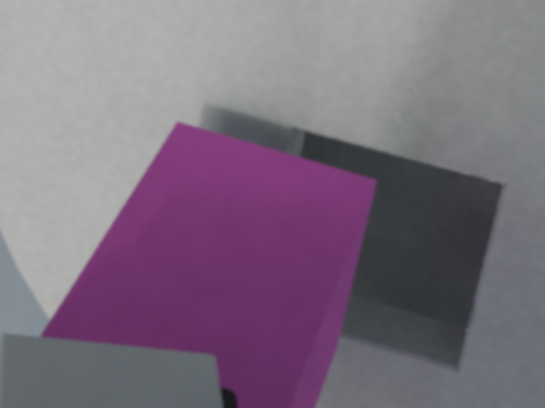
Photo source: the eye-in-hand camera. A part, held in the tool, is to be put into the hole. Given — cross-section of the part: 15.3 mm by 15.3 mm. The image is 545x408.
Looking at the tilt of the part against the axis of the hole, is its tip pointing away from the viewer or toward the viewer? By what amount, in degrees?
toward, 6.2 deg

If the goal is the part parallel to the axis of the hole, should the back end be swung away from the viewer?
no

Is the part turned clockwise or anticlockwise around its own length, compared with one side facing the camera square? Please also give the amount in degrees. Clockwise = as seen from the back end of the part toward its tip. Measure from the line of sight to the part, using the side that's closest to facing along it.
anticlockwise, 11.7 deg

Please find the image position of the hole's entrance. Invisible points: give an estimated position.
(376, 249)

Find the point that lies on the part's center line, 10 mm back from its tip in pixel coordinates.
(222, 307)

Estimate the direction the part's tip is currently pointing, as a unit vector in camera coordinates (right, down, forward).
[0.34, -0.36, 0.87]

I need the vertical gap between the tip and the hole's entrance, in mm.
6.1 mm

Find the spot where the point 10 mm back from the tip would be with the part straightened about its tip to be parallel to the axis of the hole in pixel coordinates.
(225, 295)

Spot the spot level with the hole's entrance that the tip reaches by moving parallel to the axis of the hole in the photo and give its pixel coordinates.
(275, 203)
